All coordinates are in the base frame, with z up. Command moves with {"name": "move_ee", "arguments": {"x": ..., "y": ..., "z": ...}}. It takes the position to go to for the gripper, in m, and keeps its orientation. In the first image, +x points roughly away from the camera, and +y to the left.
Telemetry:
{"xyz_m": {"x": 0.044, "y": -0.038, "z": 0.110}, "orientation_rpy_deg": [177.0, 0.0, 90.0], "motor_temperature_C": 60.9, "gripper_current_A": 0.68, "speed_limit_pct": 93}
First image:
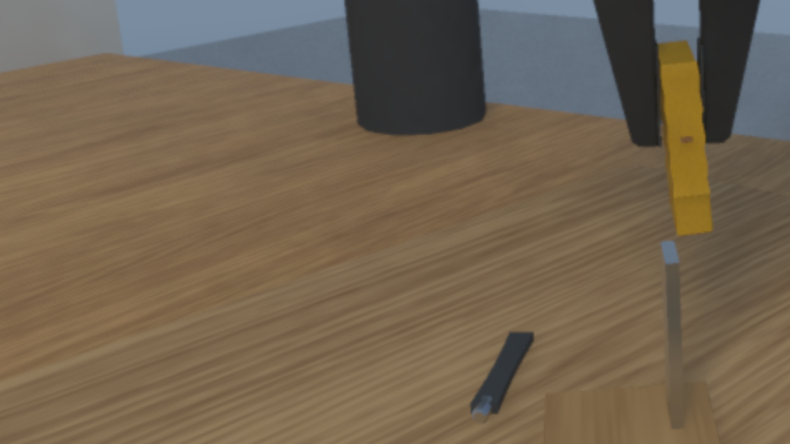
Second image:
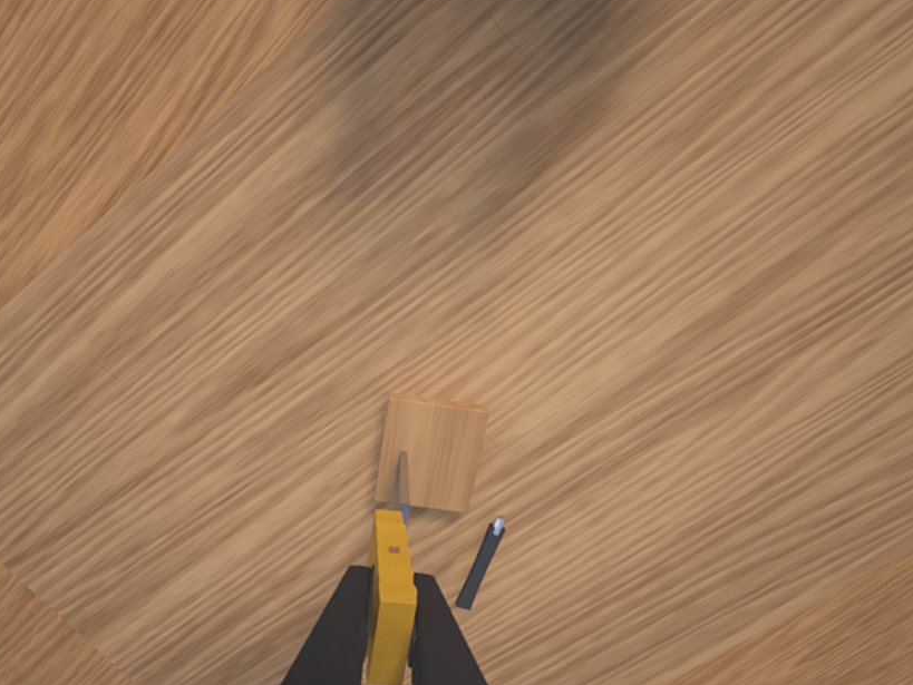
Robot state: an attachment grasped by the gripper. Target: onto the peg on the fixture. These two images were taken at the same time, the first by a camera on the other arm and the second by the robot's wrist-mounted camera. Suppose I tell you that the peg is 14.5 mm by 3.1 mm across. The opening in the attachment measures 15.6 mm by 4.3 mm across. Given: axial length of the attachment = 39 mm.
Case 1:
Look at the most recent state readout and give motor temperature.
60.9 C
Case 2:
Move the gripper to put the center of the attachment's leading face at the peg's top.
{"name": "move_ee", "arguments": {"x": 0.043, "y": -0.033, "z": 0.103}}
